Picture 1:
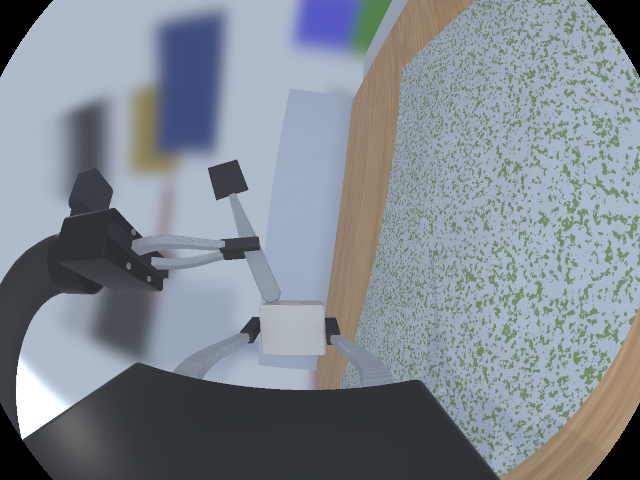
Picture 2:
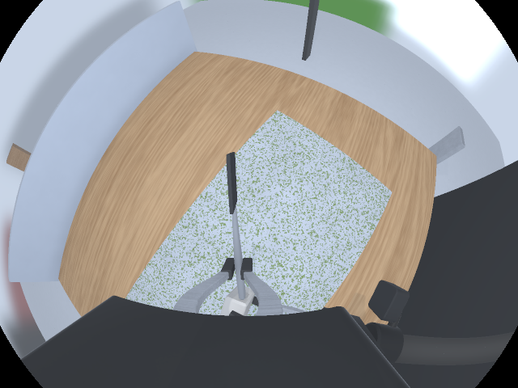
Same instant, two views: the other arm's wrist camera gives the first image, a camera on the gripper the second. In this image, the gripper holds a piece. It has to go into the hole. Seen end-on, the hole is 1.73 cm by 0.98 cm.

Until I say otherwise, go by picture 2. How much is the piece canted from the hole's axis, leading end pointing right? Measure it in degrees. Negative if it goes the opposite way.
16
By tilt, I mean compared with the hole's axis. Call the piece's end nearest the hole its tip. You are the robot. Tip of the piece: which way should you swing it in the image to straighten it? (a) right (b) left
b
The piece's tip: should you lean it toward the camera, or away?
toward
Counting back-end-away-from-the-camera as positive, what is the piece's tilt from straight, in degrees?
-24 degrees
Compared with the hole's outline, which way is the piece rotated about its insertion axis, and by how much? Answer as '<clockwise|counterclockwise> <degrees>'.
counterclockwise 16
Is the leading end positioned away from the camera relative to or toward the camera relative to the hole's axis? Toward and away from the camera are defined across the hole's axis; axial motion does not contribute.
Toward
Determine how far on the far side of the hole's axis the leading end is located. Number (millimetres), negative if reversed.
-10.8
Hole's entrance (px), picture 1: (289, 303)
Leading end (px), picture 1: (274, 300)
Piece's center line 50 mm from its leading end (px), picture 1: (249, 241)
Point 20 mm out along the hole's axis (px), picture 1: (288, 275)
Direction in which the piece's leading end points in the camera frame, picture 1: [0.45, 0.85, -0.29]
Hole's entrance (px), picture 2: (243, 294)
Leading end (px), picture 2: (242, 297)
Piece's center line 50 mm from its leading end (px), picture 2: (238, 258)
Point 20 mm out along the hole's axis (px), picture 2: (249, 278)
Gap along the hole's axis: 1.9 mm
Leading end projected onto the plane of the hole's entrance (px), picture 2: (242, 298)
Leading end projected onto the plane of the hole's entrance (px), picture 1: (274, 303)
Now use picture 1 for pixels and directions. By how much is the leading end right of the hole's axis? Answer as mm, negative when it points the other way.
-10.8
